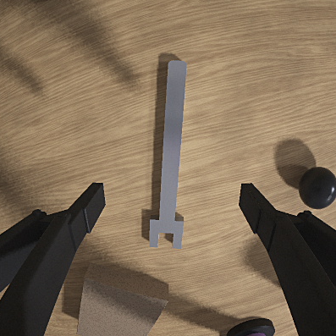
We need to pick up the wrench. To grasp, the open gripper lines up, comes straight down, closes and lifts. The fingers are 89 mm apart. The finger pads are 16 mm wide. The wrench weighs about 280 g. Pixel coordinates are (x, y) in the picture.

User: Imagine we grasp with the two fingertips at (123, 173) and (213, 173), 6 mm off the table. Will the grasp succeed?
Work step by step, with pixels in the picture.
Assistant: Way in: clear.
The fingers overlap it by 4 mm from their tips.
Width at the pads: 16 mm
Once gripped, the pads press on it head-on.
Weight: about 280 g
Center of mass: (170, 173), 0 mm horizontally from the middle of where it's gripped
The pads can hold that.
Answer: Yes
